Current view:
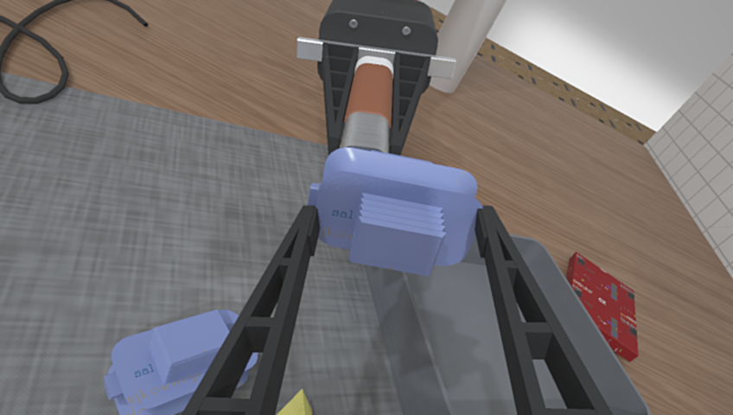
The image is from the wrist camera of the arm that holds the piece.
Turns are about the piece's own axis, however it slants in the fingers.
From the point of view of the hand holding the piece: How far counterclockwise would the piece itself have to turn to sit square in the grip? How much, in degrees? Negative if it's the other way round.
13.1

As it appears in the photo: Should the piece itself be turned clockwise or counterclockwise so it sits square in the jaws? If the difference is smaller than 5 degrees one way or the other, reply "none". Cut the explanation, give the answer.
counterclockwise
